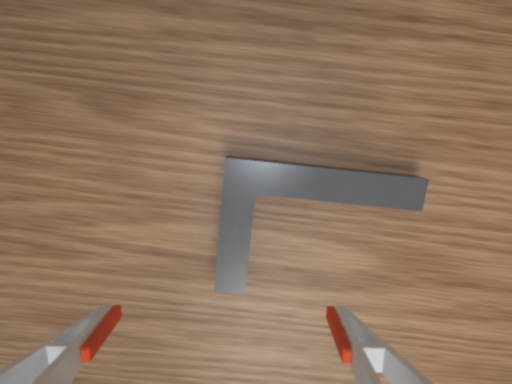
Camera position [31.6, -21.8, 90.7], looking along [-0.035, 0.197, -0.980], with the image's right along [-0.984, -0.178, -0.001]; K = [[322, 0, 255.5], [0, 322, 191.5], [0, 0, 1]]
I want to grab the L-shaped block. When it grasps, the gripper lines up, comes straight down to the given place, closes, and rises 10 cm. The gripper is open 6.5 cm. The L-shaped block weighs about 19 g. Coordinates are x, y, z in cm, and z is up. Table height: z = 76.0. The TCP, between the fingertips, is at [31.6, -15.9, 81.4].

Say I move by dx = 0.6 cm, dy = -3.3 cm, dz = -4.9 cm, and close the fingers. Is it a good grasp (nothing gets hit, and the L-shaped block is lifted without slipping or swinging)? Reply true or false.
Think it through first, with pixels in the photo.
Open fingertips: [161, 180] and [307, 181]
Their height above the table: 0.5 cm
Way in: a finger hits the L-shaped block at [313, 187].
Answer: false
